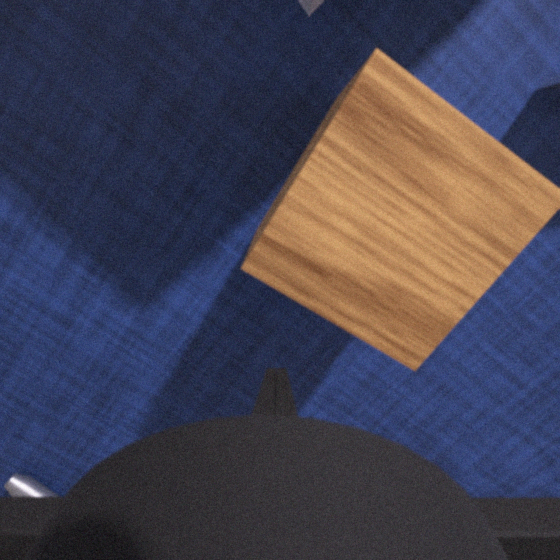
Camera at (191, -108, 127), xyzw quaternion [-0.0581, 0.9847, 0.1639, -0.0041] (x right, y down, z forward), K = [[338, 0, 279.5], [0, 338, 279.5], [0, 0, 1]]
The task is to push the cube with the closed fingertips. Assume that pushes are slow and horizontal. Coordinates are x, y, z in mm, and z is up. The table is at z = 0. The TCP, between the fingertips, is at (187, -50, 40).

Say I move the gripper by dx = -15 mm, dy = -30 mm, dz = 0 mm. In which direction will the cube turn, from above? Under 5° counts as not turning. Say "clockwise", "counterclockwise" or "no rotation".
no rotation

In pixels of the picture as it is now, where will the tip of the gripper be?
(343, 284)

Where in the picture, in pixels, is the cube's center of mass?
(370, 216)
